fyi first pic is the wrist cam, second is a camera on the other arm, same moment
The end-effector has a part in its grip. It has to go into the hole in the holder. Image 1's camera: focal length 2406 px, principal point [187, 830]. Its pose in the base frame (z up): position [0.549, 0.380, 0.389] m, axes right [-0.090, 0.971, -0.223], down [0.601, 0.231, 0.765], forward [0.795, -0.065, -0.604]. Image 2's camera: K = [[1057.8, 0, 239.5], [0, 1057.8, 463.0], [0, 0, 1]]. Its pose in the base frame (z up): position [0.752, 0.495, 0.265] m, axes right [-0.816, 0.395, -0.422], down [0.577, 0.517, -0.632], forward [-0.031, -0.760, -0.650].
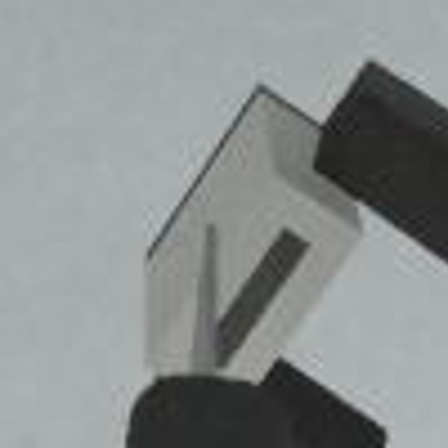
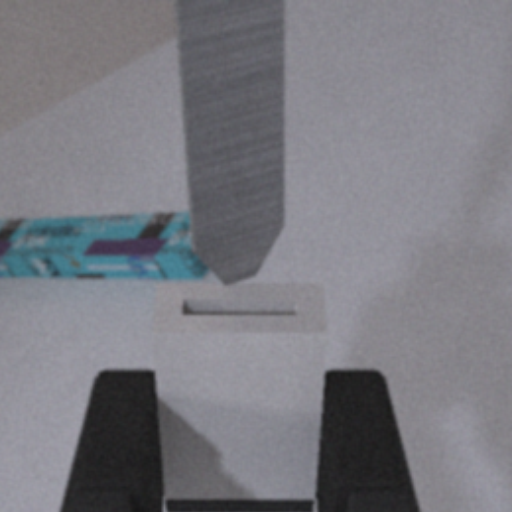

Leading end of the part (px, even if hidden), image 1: [204, 269]
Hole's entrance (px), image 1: [253, 300]
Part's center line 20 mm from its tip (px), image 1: [203, 330]
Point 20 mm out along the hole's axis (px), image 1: [260, 359]
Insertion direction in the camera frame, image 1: [-0.01, -0.51, 0.86]
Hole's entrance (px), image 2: [240, 307]
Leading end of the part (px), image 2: [239, 280]
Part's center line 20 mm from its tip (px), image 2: [236, 168]
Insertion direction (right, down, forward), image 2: [0.00, 0.69, 0.72]
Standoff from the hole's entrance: 0.2 mm
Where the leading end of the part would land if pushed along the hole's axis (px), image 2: [239, 281]
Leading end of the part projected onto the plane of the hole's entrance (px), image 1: [204, 269]
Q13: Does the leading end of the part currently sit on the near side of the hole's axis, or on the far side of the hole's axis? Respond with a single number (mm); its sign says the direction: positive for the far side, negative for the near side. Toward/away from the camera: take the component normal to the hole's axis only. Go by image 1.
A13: -4.3
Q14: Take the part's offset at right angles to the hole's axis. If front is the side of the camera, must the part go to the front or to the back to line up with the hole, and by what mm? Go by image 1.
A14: To the back, 4.3 mm.
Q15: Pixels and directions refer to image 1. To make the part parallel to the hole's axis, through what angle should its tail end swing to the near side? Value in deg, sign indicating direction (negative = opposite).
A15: 1
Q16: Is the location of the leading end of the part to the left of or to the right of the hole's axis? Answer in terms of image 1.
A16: Left
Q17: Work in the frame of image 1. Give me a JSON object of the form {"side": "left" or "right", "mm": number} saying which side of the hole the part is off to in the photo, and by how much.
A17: {"side": "left", "mm": 5.3}
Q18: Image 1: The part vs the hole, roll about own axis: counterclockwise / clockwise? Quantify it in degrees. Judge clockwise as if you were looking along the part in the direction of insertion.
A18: 27 deg counterclockwise
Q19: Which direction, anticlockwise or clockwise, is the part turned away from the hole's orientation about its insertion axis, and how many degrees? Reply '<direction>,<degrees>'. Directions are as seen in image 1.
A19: anticlockwise,27
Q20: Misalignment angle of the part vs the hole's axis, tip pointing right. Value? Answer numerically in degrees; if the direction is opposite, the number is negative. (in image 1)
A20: 1
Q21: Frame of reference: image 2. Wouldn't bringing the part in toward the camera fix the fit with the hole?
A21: Yes
